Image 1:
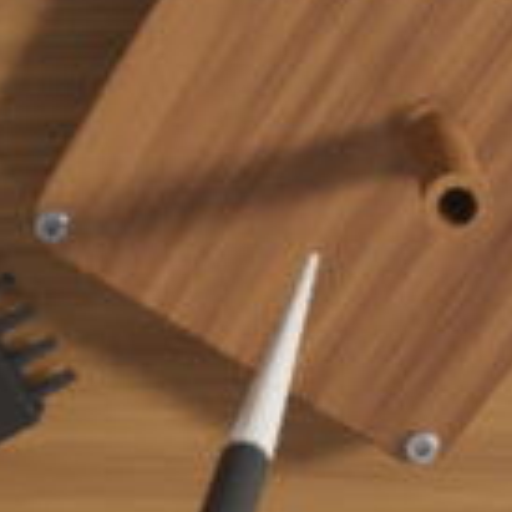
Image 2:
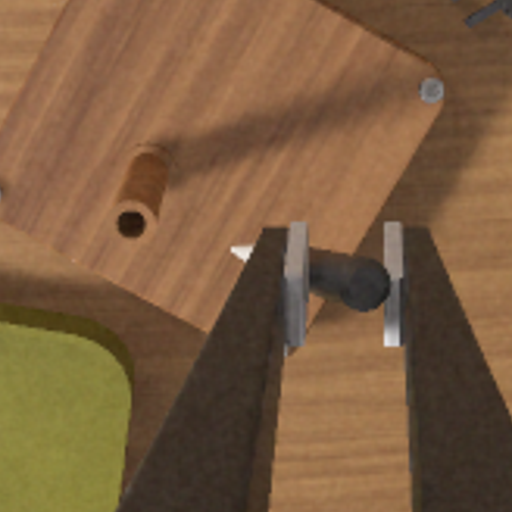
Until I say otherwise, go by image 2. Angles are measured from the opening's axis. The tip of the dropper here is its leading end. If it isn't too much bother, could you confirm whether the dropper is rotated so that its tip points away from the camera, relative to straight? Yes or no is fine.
Yes
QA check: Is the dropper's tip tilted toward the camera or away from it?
The tip is tilted 16° away from the camera.
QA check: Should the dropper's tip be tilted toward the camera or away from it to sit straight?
The tip should be tilted 16° toward the camera.
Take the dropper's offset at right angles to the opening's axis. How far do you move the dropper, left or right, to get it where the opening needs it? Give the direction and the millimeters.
21.3 mm left
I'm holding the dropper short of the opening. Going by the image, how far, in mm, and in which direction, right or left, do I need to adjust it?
21.3 mm, left
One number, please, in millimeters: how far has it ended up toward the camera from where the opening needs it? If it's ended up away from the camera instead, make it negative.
+6.1 mm
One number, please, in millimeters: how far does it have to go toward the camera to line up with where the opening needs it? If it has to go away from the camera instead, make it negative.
-6.1 mm
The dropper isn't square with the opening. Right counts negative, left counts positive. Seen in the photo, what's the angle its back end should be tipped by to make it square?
6°
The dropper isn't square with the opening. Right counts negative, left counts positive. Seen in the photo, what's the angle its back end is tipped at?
-6°
